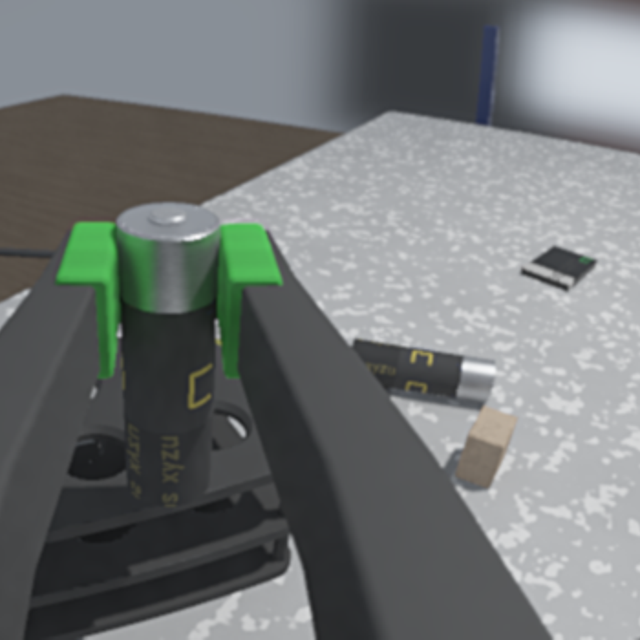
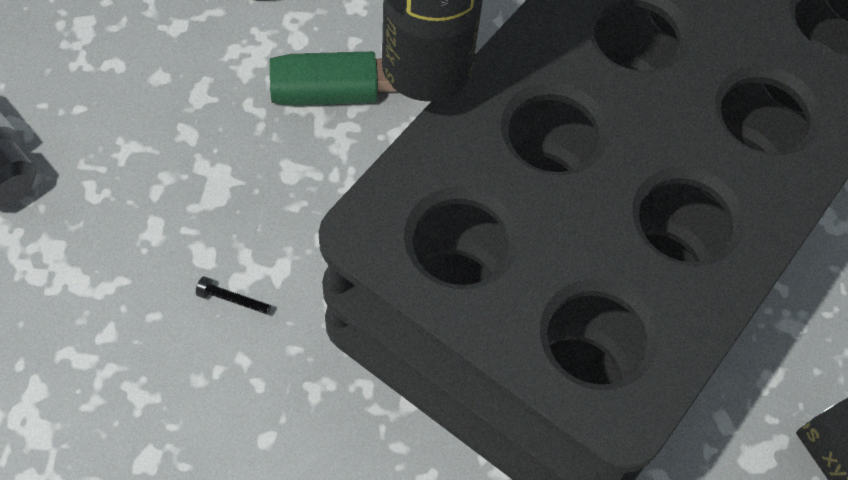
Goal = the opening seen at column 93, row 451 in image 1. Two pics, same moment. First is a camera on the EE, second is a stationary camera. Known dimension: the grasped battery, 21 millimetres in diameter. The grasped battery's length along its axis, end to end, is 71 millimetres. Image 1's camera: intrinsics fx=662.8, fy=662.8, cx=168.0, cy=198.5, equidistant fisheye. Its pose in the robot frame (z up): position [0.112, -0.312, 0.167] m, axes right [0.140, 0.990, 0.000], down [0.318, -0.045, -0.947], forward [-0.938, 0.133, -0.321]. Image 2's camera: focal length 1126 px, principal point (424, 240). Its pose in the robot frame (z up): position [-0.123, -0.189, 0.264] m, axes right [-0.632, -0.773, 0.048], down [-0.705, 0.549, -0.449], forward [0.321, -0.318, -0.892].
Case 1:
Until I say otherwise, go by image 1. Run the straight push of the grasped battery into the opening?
Not yet. Move the grasped battery 19.8 mm to the left and 25.5 mm away from the viewer. Then push it straight in.
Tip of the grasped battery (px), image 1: (168, 479)
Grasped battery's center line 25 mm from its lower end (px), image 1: (168, 400)
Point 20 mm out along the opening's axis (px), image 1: (89, 396)
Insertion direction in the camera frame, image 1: [0.00, 0.95, 0.32]
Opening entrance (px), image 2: (555, 127)
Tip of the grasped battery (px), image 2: (427, 64)
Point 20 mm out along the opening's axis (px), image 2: (568, 79)
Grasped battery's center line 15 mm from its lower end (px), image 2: (430, 24)
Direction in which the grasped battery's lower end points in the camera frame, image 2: [-0.05, 0.45, 0.89]
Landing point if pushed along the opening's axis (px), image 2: (424, 92)
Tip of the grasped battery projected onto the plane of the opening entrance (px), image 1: (168, 509)
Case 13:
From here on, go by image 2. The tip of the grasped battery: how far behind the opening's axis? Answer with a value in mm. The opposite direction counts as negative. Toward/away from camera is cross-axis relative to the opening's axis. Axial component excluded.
+3.6
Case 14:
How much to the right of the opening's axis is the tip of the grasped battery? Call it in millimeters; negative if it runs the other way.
-32.0
